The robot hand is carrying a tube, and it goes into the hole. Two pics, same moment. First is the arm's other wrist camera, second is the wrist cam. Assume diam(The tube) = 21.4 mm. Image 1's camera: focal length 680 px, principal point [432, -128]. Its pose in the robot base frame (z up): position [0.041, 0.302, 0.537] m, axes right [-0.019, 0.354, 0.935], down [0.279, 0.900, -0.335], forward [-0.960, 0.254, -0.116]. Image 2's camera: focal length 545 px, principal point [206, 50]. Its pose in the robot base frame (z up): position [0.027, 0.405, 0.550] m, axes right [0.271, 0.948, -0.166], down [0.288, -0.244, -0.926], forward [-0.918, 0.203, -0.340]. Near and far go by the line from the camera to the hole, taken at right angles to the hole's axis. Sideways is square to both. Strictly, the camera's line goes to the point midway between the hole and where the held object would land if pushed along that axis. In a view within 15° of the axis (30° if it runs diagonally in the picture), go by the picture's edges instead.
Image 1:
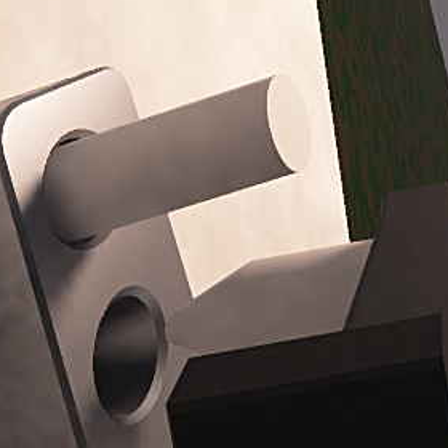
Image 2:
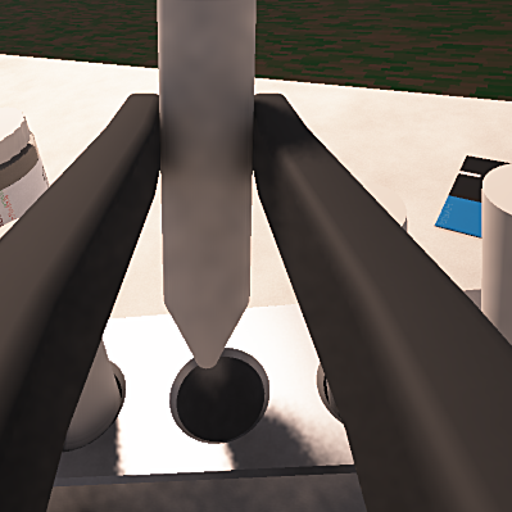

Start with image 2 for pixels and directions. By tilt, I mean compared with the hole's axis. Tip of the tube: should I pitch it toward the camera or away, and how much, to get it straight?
Away, 5°
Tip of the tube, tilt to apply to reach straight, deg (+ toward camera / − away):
-5°
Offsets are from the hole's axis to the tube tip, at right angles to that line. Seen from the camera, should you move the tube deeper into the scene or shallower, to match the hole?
Shallower
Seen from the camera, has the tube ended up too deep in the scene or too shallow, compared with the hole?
Too deep
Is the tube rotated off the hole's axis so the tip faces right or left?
left
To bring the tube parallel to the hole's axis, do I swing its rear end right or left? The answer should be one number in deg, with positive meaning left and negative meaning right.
+11
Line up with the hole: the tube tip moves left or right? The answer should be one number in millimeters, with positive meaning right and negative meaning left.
+1.4
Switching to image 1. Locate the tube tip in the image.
[170, 328]
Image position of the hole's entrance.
[133, 351]
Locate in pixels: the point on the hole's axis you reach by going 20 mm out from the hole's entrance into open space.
[212, 329]
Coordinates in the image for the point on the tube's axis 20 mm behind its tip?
[256, 312]
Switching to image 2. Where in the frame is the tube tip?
[206, 360]
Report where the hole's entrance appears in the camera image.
[219, 391]
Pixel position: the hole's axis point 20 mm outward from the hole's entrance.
[206, 333]
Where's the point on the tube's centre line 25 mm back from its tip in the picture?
[206, 274]
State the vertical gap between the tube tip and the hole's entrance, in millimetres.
9.0
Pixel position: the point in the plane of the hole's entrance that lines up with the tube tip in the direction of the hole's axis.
[212, 385]
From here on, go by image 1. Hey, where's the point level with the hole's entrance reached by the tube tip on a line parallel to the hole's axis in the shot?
[135, 338]
